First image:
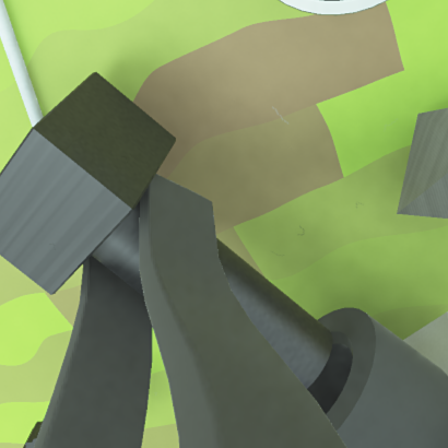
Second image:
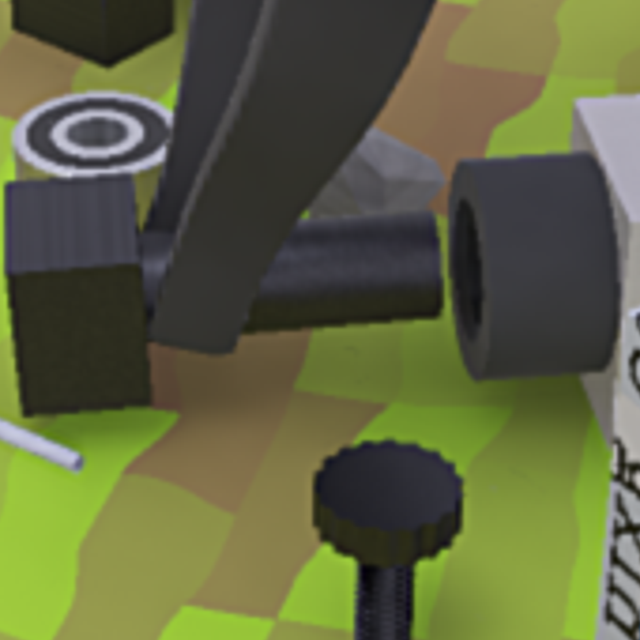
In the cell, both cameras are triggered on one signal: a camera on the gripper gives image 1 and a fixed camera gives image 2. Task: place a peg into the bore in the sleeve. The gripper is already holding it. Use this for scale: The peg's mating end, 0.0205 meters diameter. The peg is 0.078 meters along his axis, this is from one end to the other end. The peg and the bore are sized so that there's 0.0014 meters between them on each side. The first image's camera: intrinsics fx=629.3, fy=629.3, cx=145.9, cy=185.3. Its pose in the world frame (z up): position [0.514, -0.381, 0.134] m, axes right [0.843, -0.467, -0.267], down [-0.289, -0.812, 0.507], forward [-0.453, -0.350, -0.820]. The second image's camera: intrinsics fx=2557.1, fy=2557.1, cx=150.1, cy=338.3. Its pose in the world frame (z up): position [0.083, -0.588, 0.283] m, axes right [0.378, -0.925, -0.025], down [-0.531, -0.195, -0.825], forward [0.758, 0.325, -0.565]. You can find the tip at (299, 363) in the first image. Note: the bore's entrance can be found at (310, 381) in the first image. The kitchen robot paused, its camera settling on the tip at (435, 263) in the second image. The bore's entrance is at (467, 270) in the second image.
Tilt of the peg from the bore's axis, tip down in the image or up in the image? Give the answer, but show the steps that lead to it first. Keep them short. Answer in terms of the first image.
Tip at (299, 363)
50 mm back along its center line: (131, 226)
If it were straight, that would be at (123, 236)
The difference has a component of 12.3 px up in the image
At about 4.54 px/mm, that's 12.3 / 4.54 = 2.7 mm
Its tail end leans asin(2.7 / 50) = 3° that way, so its tip points down in the image
Final answer: down

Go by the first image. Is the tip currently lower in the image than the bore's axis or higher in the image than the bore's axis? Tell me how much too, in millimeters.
higher, 1.9 mm
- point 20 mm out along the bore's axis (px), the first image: (243, 333)
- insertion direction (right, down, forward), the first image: [0.80, 0.59, 0.10]
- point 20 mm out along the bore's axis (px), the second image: (359, 278)
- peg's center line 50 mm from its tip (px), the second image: (165, 286)
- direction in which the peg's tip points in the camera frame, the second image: [1.00, -0.08, 0.01]
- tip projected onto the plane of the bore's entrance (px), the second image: (465, 261)
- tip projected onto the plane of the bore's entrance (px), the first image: (318, 377)
